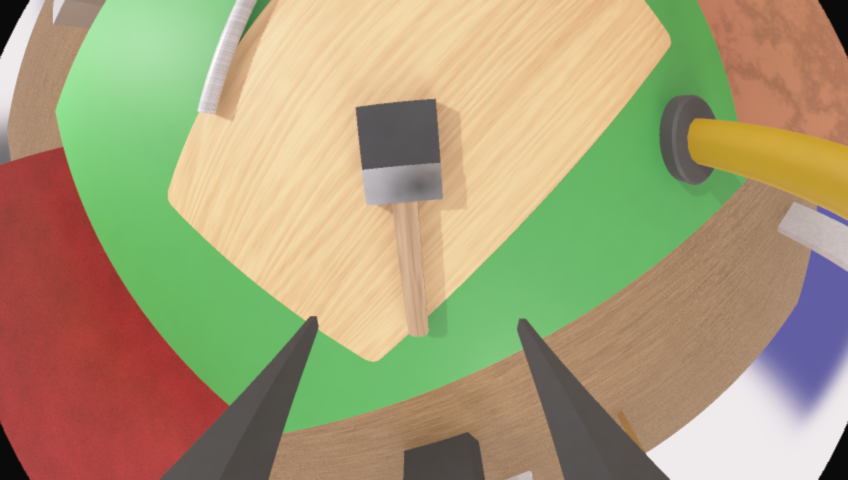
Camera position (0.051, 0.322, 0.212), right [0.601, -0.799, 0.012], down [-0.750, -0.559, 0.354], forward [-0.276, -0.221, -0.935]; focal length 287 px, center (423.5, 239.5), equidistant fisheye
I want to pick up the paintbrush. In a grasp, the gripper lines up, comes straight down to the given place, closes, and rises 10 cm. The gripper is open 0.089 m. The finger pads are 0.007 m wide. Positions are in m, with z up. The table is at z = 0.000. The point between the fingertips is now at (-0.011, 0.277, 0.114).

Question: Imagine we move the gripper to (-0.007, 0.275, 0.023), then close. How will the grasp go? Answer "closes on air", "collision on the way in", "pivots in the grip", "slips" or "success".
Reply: closes on air
